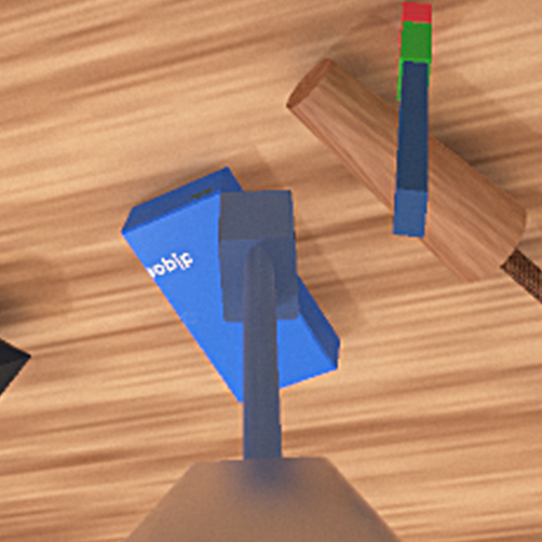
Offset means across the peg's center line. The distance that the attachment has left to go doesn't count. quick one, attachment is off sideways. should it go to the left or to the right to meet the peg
to the right
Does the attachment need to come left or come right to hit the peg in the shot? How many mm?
Right, 22.9 mm
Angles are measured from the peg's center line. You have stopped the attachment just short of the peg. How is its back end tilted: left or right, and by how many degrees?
Right, 9.6°
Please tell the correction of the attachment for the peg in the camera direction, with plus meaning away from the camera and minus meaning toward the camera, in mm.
-3.8 mm
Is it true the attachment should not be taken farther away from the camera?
Yes
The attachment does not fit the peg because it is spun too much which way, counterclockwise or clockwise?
counterclockwise
